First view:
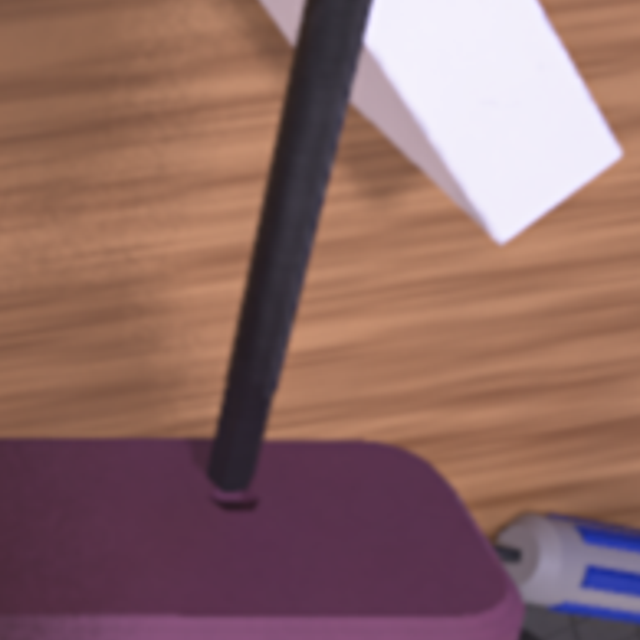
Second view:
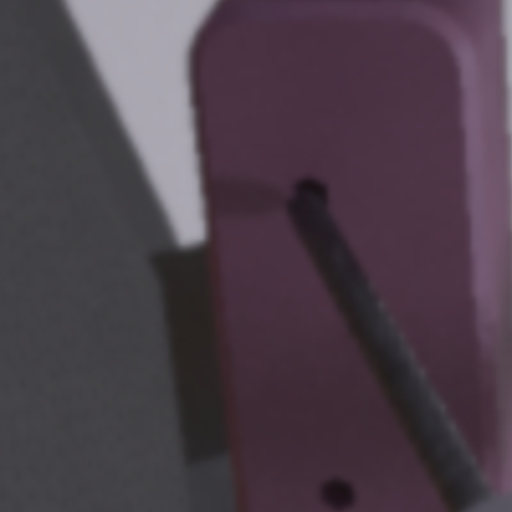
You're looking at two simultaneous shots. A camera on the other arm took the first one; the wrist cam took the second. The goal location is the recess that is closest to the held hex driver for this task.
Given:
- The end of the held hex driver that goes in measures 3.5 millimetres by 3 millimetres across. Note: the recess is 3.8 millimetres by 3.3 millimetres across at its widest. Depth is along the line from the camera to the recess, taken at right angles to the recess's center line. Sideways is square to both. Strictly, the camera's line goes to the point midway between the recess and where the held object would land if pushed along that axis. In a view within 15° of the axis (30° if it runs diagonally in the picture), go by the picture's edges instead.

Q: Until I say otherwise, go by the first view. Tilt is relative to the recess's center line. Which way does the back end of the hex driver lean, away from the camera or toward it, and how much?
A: Toward the camera, 20 degrees.

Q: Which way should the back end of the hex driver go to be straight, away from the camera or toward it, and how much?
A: Away from the camera, 20 degrees.

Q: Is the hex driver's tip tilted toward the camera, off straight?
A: No.

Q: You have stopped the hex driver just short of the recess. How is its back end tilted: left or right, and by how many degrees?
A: Right, 3°
